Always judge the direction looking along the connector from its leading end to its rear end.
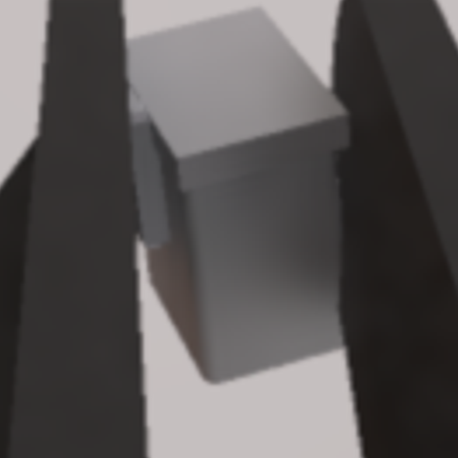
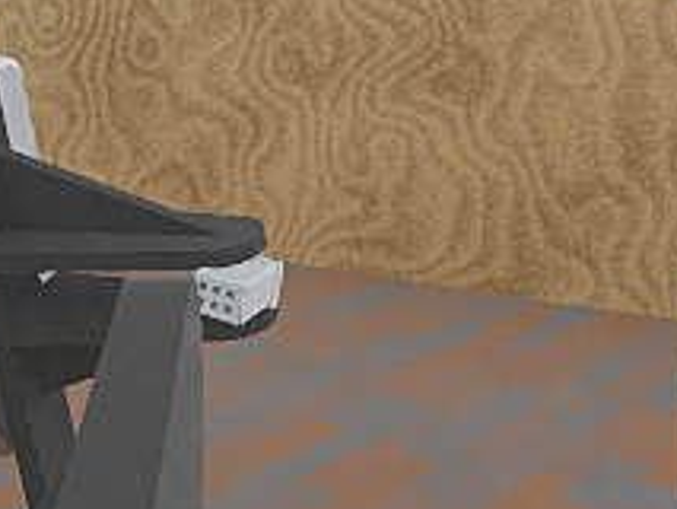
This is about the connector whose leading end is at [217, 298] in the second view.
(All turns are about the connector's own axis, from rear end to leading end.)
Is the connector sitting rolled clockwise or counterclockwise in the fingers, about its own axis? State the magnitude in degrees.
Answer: Clockwise, 16°

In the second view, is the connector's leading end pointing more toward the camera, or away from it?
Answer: Toward

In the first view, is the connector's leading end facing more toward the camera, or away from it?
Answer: Away

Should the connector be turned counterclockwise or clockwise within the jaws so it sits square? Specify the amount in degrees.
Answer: Counterclockwise, 16°
